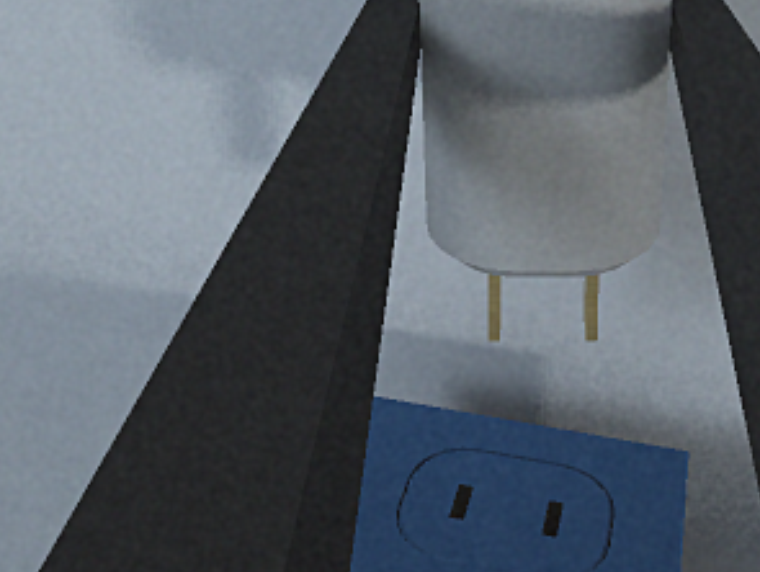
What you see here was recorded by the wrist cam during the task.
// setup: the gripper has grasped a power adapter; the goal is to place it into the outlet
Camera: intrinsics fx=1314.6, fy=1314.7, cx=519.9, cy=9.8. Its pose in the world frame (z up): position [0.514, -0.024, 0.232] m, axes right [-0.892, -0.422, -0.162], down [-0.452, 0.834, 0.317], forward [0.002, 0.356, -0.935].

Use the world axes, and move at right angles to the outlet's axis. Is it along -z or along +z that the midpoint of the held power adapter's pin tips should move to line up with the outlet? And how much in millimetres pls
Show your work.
Move right ≈ -2.3 mm, along [-0.93, -0.35, -0.10]
Move to the far side ≈ -4.9 mm, along [0.09, 0.03, -1.00]
z: -2.3 × -0.1 + -4.9 × -1.0 = 5.1 mm
=> 5.1 mm +z

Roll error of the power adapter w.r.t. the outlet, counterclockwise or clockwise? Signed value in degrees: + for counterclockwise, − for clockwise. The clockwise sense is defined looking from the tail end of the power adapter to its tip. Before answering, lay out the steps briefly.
Across its tip, its midline runs from (489, 328) to (595, 328)
Matched to the outlet, that would run from (490, 323) to (595, 334)
So it's rolled about 10° counterclockwise
=> 10

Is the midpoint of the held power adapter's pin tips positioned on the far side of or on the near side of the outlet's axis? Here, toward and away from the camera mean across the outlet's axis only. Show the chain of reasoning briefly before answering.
Tip at (542, 328), outlet at (506, 510)
Gap along the axis ≈ 26.0 mm
Pushed straight in, it lands at (525, 488)
Its miss has a component of 24.0 px to the far side
Scale that way ≈ 4.93 px/mm
Offset = 24.0 / 4.93 = 4.9 mm
=> Far side

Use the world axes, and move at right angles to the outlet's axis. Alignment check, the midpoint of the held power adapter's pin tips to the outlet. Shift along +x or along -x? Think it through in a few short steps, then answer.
Move right ≈ -2.3 mm, along [-0.93, -0.35, -0.10]
Move to the far side ≈ -4.9 mm, along [0.09, 0.03, -1.00]
x: -2.3 × -0.93 + -4.9 × 0.09 = 1.7 mm
=> +x

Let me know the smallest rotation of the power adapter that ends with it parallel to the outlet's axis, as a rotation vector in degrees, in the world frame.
[4, 1, -4]

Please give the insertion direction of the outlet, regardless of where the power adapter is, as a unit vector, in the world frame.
[-0.35, 0.94, 0.00]

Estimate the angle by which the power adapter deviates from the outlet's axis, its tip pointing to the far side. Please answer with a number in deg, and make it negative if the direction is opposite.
4

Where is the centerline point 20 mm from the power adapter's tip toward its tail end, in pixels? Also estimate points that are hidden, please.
(543, 199)

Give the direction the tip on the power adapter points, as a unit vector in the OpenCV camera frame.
[0.00, 0.92, 0.39]

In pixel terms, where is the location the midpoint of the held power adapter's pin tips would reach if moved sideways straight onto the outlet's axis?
(523, 347)
